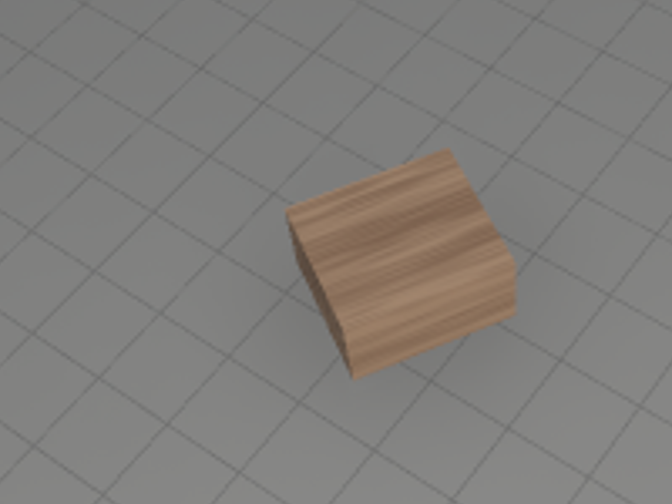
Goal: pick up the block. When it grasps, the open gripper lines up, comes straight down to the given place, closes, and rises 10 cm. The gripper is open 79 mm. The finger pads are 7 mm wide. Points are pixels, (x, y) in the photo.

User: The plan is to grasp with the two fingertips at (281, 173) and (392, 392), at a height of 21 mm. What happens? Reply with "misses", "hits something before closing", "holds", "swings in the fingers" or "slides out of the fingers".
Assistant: holds
